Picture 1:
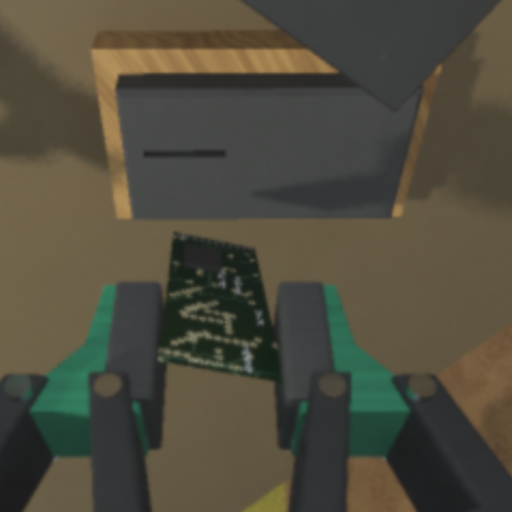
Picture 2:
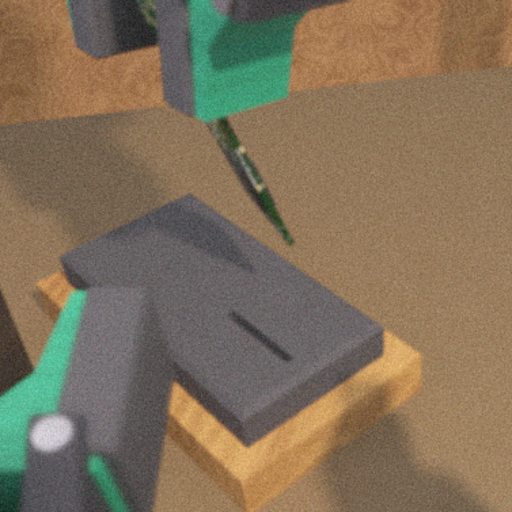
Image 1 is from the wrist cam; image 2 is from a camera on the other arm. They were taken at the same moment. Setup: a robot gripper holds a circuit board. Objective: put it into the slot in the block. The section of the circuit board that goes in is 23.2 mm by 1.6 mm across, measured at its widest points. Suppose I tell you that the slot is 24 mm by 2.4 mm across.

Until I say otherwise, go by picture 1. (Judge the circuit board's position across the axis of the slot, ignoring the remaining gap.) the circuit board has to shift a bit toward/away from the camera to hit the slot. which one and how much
toward, 12.8 mm
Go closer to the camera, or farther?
Closer.
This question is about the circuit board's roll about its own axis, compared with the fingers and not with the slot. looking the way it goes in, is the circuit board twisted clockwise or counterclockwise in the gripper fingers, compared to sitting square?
clockwise
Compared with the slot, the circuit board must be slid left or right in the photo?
Left
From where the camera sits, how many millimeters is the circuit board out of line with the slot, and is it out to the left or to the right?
9.0 mm, to the right
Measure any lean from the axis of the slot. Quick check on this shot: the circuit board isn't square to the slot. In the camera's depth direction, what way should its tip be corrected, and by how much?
Toward the camera, 19°
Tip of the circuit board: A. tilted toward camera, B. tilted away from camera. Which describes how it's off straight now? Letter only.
B
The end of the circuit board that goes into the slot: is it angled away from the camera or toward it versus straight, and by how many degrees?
Away from the camera, 19°
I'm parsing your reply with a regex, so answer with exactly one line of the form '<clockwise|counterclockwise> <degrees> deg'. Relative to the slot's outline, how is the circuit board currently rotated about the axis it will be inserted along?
clockwise 13 deg
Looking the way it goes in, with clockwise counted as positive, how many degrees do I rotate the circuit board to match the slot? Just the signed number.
-13
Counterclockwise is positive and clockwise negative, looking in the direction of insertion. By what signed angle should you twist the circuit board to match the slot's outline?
+13°
